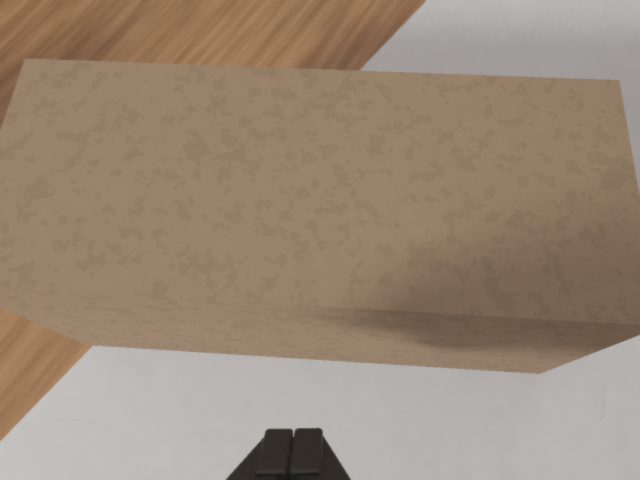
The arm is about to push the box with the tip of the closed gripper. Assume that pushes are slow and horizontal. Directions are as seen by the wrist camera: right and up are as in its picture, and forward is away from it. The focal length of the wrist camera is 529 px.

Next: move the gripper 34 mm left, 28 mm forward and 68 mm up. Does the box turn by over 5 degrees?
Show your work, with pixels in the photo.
The push goes from [294, 444] to [186, 183].
In the photo, it goes mostly up.
The center of mass is at [310, 233]. Projected to the push's height, it's at [306, 192].
The push's line passes left of the center of mass.
Pushing up, left of the center of mass, turns it clockwise.
Answer: Yes.
